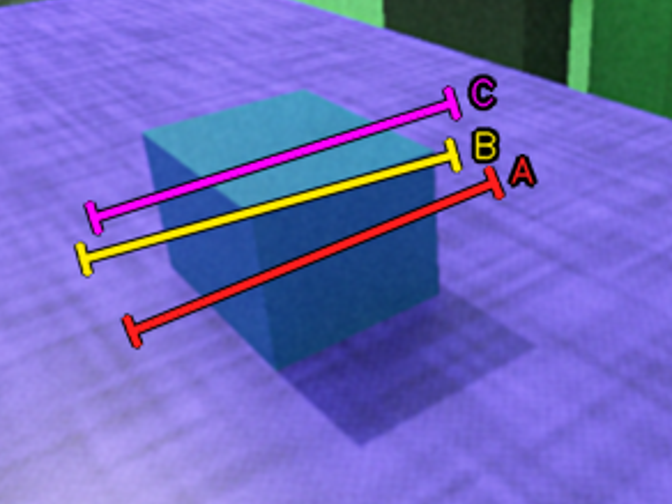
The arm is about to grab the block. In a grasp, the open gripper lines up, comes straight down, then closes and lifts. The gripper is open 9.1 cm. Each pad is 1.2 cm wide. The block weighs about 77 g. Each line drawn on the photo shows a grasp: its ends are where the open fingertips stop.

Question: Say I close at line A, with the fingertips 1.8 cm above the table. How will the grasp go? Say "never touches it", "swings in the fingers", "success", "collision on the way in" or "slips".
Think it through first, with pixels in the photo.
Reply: Open fingertips: (132, 331) and (494, 182)
Way in: clear.
The fingers overlap it by 1.9 cm from their tips.
Width at the pads: 4.2 cm
Once gripped, the pads press on it head-on.
Weight: about 77 g
Center of mass: (291, 213), 2.0 cm horizontally from the middle of where it's gripped
The pads can hold that.
Answer: success
